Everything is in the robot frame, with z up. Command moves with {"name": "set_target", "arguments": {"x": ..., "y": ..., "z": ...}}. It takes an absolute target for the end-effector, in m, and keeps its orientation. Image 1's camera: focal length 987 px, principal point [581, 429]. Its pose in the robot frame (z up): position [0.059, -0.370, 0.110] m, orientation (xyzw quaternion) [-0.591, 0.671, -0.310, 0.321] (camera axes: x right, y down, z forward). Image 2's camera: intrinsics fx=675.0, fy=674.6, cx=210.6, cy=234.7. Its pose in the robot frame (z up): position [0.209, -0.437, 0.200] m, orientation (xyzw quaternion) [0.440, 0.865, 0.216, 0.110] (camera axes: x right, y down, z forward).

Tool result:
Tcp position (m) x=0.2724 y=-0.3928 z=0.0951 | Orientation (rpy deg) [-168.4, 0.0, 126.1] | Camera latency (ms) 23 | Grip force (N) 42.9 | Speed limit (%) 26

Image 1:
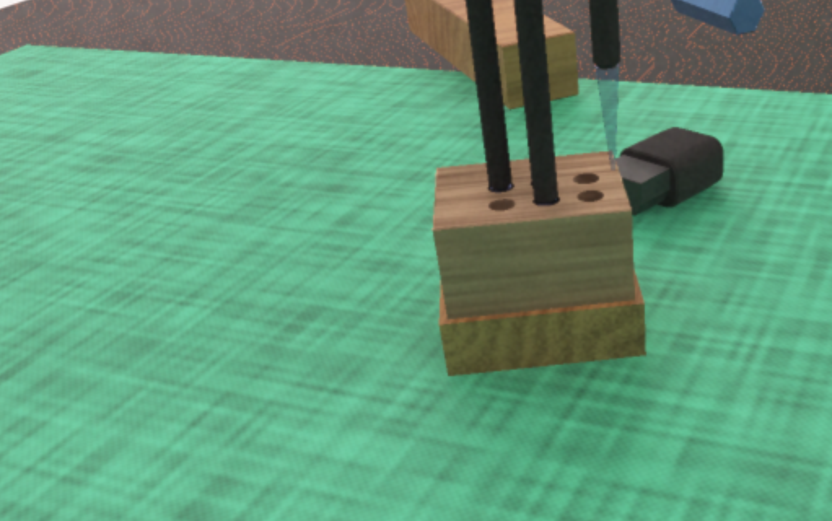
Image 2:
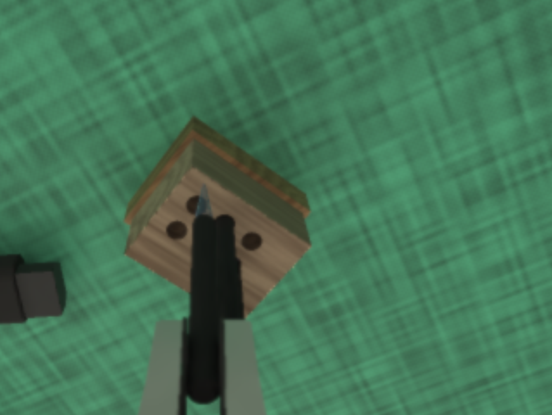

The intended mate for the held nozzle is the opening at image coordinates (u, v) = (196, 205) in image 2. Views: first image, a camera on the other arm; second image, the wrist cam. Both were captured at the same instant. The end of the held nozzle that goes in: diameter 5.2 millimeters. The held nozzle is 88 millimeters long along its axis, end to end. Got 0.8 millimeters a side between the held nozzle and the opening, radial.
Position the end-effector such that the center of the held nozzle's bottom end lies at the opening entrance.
{"name": "set_target", "arguments": {"x": 0.2831, "y": -0.3881, "z": 0.0845}}

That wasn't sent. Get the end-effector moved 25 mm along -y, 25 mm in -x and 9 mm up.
{"name": "set_target", "arguments": {"x": 0.2474, "y": -0.4178, "z": 0.1041}}
